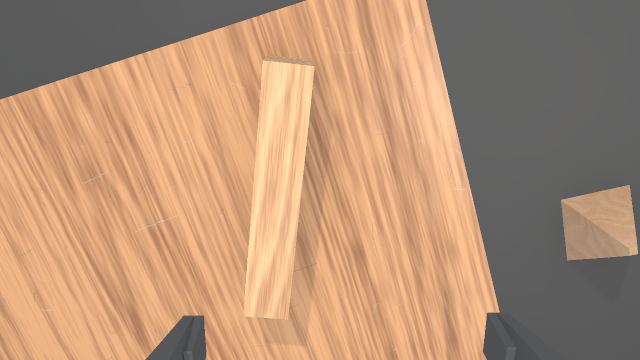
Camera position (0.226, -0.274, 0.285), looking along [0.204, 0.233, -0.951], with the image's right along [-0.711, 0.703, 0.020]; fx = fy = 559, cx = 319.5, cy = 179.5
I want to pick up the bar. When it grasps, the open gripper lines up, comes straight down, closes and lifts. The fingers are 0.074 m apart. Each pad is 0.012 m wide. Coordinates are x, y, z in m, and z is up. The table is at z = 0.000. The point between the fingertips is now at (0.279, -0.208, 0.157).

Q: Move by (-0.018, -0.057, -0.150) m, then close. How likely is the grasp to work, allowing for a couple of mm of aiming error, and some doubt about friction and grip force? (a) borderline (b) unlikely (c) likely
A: c

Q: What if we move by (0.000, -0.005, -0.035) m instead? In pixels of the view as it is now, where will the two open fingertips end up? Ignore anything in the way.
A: (212, 261) and (441, 259)

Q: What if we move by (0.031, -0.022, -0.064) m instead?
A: (136, 252) and (333, 250)

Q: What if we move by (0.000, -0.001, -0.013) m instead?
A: (211, 307) and (469, 305)
